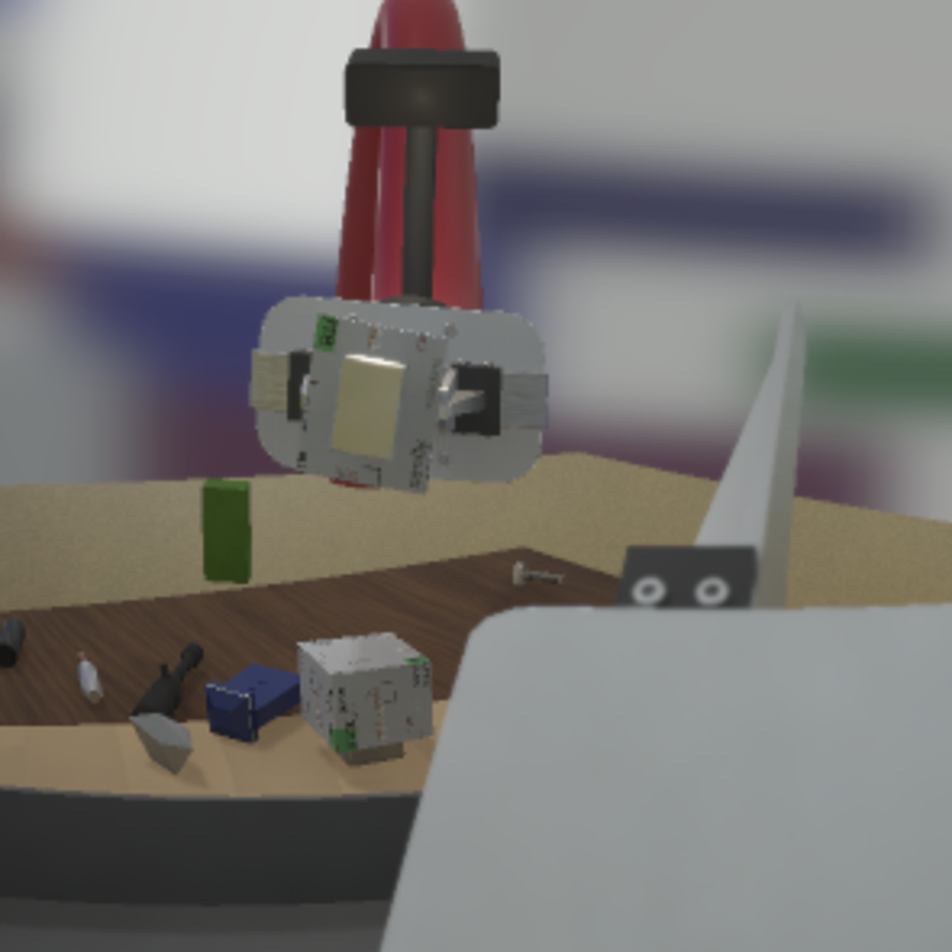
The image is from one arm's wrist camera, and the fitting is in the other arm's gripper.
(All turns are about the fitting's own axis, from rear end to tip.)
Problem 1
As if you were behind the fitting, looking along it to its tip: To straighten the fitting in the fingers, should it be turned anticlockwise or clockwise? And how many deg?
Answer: clockwise, 6 deg

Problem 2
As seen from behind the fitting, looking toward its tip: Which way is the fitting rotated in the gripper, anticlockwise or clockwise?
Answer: anticlockwise

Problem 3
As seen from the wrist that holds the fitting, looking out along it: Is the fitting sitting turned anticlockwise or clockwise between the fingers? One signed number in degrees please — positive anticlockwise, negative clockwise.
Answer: +6
